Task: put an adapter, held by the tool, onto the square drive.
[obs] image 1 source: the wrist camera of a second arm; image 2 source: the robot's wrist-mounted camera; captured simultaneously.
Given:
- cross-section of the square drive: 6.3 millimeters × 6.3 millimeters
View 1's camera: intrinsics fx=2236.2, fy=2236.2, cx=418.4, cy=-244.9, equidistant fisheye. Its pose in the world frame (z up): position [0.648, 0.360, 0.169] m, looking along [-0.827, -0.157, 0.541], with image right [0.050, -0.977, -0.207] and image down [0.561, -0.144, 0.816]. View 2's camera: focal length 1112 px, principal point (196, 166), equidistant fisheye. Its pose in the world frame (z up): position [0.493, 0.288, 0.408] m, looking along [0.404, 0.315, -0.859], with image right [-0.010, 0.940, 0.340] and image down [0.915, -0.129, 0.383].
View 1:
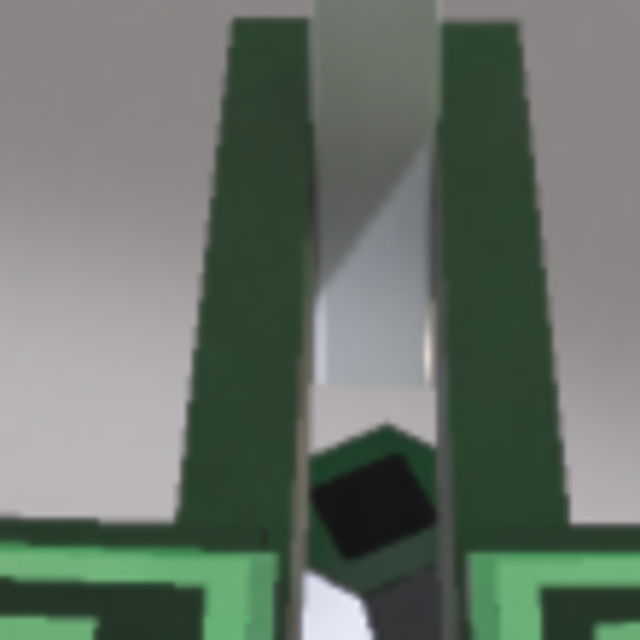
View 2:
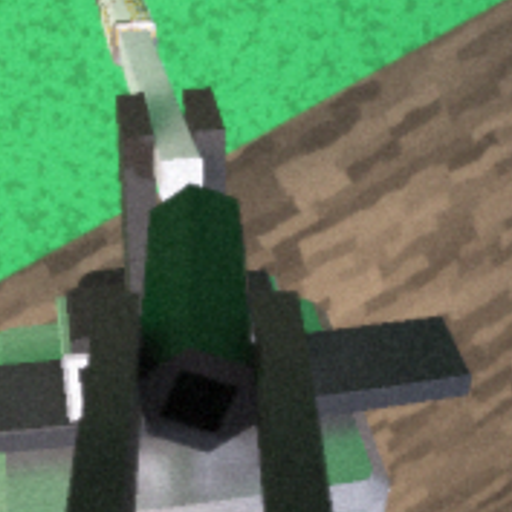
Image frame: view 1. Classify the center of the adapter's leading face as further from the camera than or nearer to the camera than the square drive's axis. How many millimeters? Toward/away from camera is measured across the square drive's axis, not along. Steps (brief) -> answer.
Leading end at (373, 506), square drive at (373, 343)
Gap along the axis ≈ 15.7 mm
Pushed straight on, it lands at (373, 346)
Its miss has a component of 2.2 px nearer to the camera
Scale that way ≈ 12.96 px/mm
Offset = 2.2 / 12.96 = 0.2 mm
Answer: nearer, 0.2 mm
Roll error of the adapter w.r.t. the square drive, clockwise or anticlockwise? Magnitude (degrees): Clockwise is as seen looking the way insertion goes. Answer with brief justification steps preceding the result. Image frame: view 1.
Across its leading end, its midline runs from (276, 547) to (468, 465)
Matched to the square drive, that would run from (269, 514) to (478, 497)
So it's rolled about 23° clockwise
Answer: clockwise, 23°
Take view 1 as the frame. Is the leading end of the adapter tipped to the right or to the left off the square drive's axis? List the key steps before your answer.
Leading end at (373, 506)
10 mm back along its center line: (396, 593)
If it were straight, that would be at (372, 594)
The difference has a component of 23.2 px to the right
At about 15.16 px/mm, that's 23.2 / 15.16 = 1.5 mm
Its tail end leans asin(1.5 / 10) = 9° that way, so its leading end points to the left
Answer: left
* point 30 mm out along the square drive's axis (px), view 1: (372, 628)
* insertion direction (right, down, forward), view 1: [0.02, -0.83, -0.56]
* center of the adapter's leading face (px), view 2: (197, 226)
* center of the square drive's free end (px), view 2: (181, 178)
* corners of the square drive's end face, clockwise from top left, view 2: (159, 161), (201, 157), (202, 195), (161, 199)
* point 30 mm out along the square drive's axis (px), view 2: (215, 276)
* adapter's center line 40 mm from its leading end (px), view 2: (198, 397)
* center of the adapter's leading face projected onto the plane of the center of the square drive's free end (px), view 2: (181, 179)
